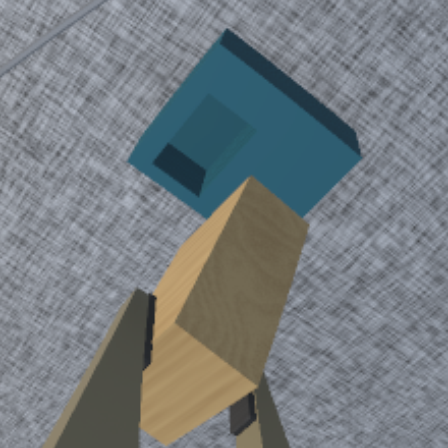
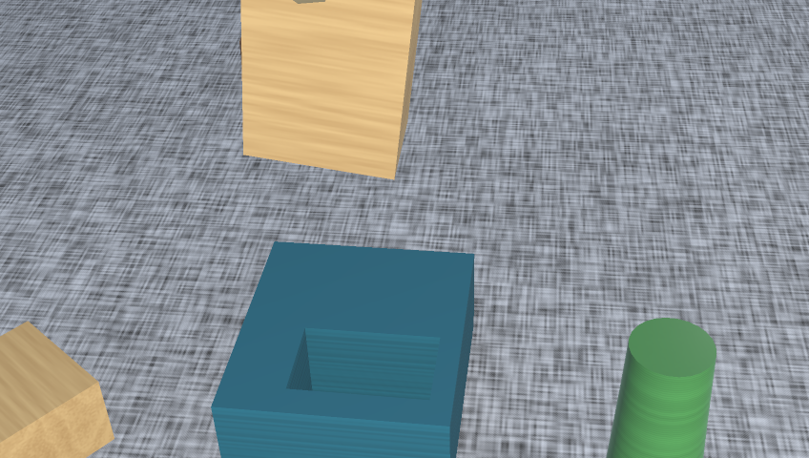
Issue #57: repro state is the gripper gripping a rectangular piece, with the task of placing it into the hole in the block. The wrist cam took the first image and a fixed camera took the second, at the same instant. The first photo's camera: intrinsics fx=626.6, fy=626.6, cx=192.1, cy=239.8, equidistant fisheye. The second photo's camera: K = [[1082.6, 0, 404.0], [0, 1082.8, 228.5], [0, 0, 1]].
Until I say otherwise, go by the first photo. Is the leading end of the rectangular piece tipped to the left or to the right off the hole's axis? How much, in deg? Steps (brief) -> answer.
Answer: Leading end at (242, 236)
50 mm back along its center line: (196, 333)
If it were straight, that would be at (228, 332)
The difference has a component of 29.7 px to the left
At about 3.67 px/mm, that's 29.7 / 3.67 = 8.1 mm
Its back end leans asin(8.1 / 50) = 9° that way, so its leading end points to the right
=> right, 9 degrees

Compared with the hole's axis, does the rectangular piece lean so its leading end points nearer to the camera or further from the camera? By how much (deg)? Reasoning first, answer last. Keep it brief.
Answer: If it were straight, the rectangular piece would be seen about 31° from end-on
It's seen about 36° from end-on
Its back end leans 36 - 31 = 5° further from the camera, so its leading end points nearer to the camera
=> nearer, 5 degrees

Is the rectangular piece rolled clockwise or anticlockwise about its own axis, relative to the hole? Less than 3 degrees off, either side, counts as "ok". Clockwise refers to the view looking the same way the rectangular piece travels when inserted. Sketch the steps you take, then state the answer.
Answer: Across its leading end, its midline runs from (213, 212) to (270, 259)
Matched to the hole, that would run from (213, 212) to (270, 259)
So it's rolled about 0°
=> ok

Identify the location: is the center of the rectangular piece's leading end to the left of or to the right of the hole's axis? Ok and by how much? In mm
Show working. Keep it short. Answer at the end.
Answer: Leading end at (242, 236), hole at (203, 147)
Gap along the axis ≈ 65.1 mm
Pushed straight in, it lands at (253, 157)
Its miss has a component of 50.8 px to the right
Scale that way ≈ 2.35 px/mm
Offset = 50.8 / 2.35 = 21.6 mm
=> right, 21.6 mm
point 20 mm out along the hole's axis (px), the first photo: (197, 166)
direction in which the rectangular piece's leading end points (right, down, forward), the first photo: [0.31, -0.54, 0.78]
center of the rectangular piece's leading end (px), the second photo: (327, 137)
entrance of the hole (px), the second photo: (364, 362)
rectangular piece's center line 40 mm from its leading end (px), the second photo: (334, 13)
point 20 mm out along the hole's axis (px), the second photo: (360, 311)
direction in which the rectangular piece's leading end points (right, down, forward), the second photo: [-0.09, 0.71, 0.70]
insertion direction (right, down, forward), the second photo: [0.03, 0.80, 0.60]
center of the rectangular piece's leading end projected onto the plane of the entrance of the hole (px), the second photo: (343, 316)
